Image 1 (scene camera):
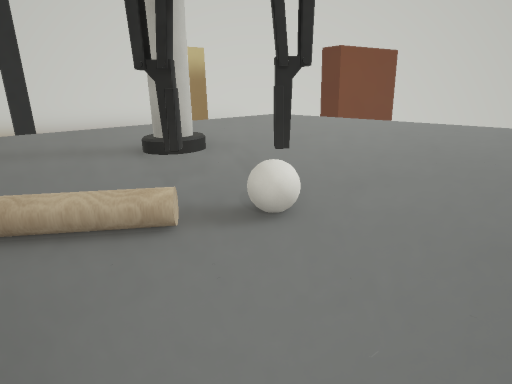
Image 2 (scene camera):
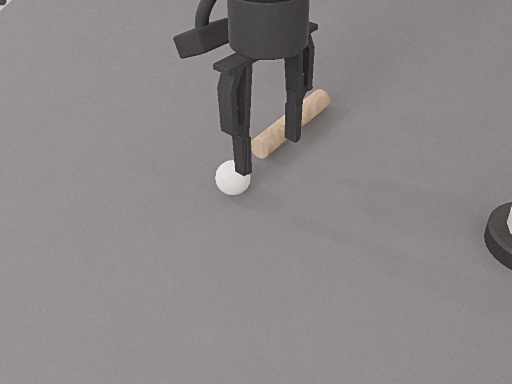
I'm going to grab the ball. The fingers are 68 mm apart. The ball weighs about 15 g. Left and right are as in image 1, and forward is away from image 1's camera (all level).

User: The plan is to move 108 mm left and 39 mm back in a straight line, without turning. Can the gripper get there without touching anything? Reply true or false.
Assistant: true
